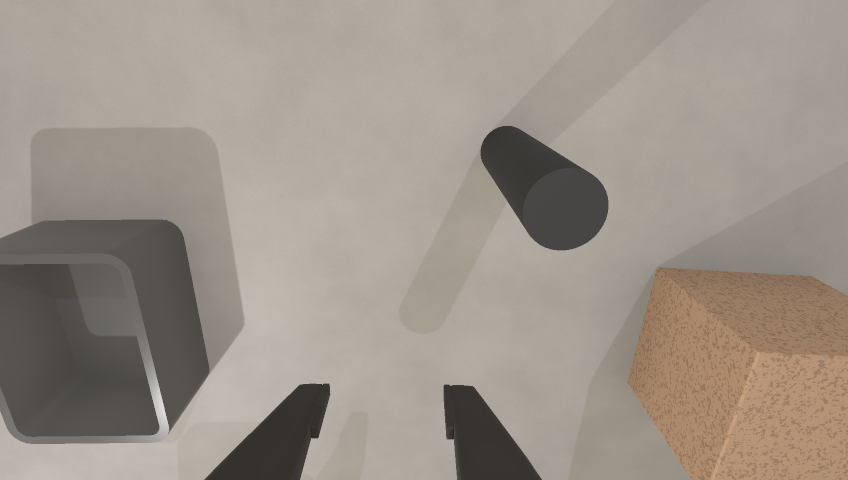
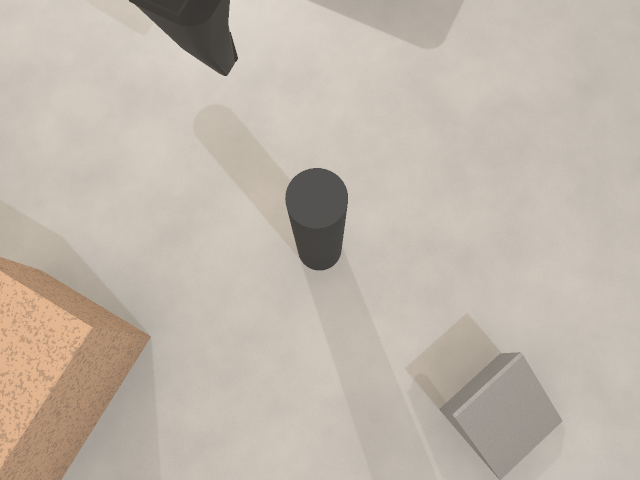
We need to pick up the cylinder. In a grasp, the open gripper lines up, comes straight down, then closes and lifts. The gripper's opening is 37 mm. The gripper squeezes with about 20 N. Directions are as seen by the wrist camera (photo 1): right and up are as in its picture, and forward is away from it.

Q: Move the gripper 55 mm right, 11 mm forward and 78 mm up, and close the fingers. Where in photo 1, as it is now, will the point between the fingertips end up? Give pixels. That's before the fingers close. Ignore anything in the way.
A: (547, 157)

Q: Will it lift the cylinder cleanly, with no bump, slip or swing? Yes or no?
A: No

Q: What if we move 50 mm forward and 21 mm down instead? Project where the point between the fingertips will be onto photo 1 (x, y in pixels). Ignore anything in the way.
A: (396, 400)

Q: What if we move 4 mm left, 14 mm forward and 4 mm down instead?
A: (379, 387)

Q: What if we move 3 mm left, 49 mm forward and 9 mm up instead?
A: (388, 332)

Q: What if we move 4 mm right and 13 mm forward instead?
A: (399, 377)

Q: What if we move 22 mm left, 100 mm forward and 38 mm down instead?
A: (361, 400)

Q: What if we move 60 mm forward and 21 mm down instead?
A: (397, 394)

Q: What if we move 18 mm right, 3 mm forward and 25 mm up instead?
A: (441, 312)

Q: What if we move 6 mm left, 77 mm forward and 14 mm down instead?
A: (387, 368)
